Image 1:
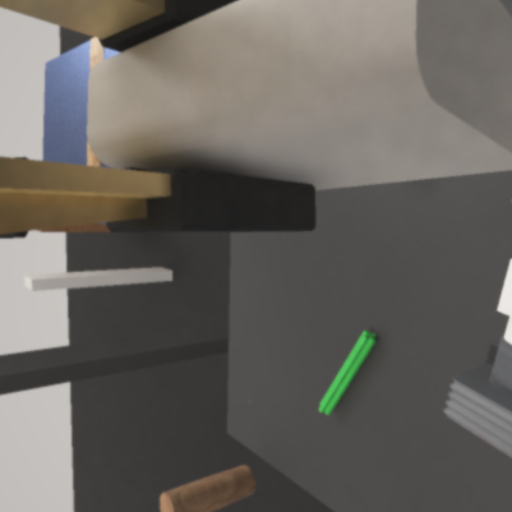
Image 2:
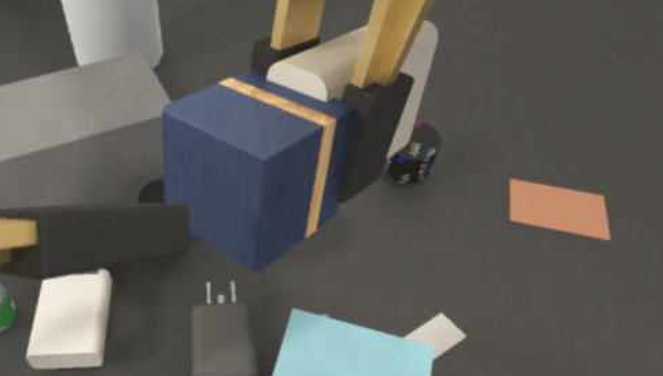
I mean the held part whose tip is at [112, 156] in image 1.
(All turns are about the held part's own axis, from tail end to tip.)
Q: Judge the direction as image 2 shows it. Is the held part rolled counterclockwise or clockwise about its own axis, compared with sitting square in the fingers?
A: Counterclockwise
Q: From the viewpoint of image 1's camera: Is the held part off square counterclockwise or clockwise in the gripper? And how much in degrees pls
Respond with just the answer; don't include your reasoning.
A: 5° clockwise
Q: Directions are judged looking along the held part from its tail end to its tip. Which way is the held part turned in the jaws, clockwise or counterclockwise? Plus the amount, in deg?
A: 5° clockwise
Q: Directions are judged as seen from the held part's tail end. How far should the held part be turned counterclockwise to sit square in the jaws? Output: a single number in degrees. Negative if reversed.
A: +5
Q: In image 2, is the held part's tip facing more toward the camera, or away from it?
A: Toward
